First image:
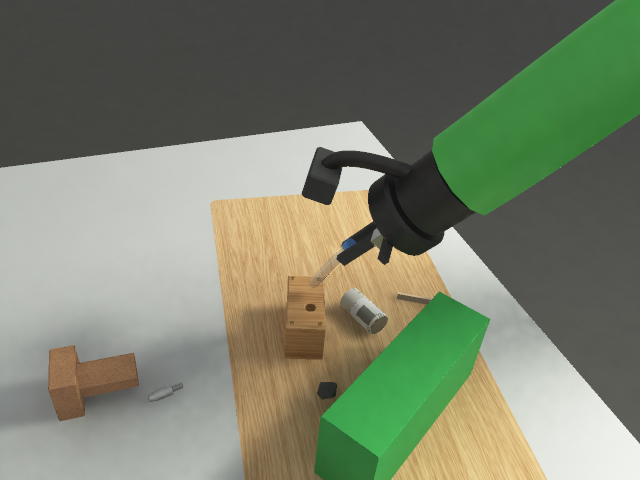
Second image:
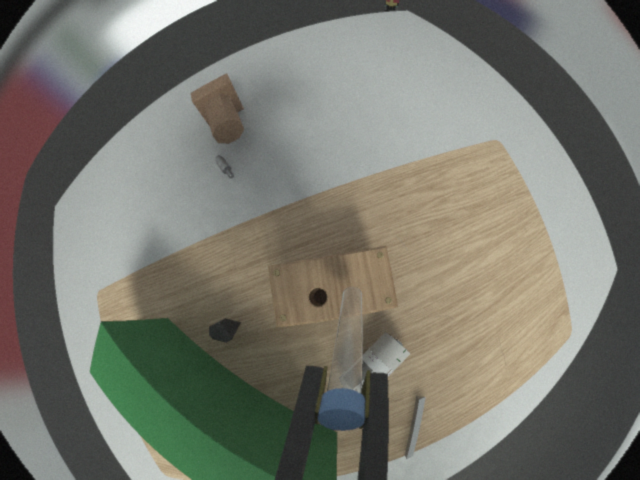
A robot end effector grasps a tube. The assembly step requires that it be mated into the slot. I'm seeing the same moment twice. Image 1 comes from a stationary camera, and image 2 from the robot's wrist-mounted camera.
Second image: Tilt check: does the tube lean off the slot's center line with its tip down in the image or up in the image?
Up
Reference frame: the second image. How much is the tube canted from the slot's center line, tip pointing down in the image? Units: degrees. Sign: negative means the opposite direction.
-27.7
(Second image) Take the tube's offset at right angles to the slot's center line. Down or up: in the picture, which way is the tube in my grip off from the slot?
up
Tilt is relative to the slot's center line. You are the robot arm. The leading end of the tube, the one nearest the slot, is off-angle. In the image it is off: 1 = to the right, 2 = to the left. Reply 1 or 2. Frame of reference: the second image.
1
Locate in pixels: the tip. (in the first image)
x=312, y=283
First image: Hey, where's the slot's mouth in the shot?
x=310, y=307
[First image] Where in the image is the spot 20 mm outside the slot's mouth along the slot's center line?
x=311, y=292
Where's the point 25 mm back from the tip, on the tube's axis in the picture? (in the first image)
x=325, y=271
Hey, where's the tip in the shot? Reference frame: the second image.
x=352, y=294
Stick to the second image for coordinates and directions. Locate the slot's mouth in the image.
x=317, y=297
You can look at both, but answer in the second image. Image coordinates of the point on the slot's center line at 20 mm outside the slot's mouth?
x=314, y=297
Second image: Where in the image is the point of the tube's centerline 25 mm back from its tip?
x=350, y=321
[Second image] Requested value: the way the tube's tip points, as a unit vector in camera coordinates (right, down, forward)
[0.16, -0.25, 0.95]
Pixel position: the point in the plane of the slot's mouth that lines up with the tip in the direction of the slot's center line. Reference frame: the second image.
x=350, y=294
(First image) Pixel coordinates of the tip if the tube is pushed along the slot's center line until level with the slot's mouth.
x=311, y=293
